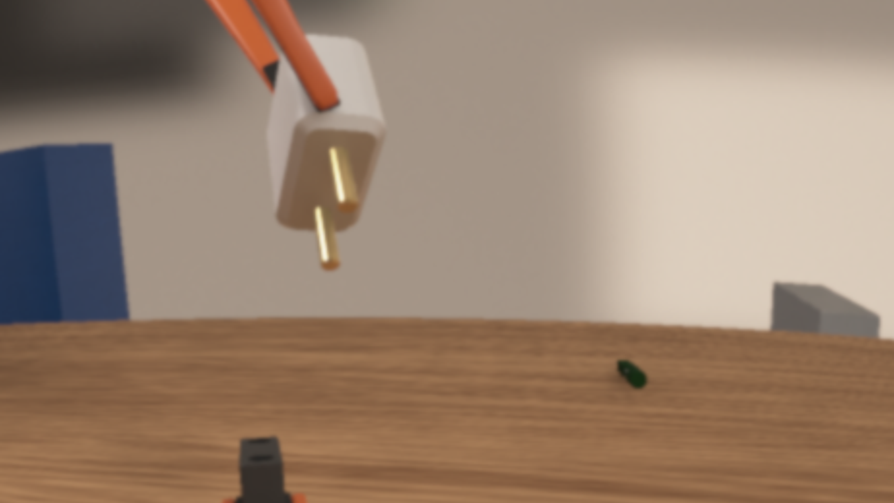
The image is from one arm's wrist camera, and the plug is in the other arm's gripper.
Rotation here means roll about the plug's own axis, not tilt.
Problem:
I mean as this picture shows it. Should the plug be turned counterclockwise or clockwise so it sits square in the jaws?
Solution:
Counterclockwise
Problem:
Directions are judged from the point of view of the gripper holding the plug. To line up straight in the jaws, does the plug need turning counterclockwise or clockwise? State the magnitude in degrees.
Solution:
Clockwise, 14°
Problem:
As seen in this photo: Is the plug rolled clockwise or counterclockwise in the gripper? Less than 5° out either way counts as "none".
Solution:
Clockwise
